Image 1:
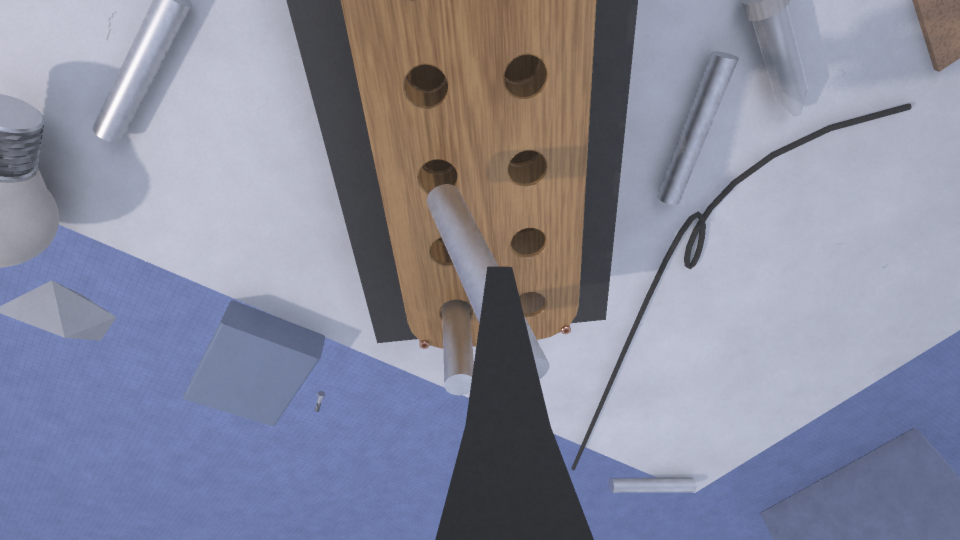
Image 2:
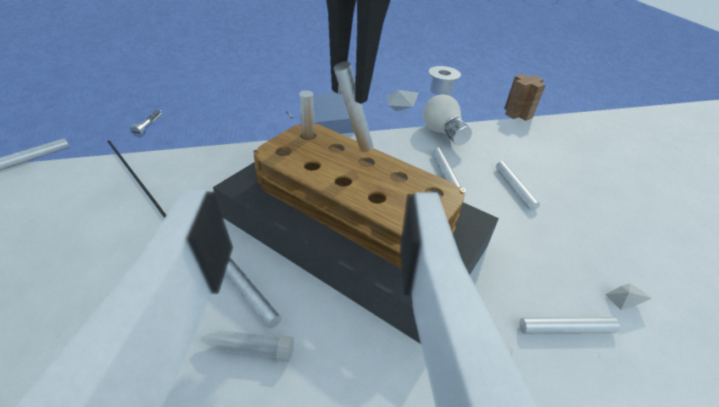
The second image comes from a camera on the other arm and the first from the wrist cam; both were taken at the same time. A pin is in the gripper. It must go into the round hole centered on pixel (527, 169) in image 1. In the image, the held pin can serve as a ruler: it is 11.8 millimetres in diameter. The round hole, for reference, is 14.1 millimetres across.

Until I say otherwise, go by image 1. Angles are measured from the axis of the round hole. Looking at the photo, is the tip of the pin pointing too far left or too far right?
It's pointing too far left.
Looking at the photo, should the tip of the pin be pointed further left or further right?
It should be pointed further right.
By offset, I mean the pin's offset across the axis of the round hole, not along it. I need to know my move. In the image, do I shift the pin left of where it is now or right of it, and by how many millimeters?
Right of it, 30.5 mm
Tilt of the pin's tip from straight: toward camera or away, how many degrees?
Toward, 12°
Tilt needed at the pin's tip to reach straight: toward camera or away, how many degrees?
Away, 12°
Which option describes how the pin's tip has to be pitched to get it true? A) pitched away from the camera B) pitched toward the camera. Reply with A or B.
A
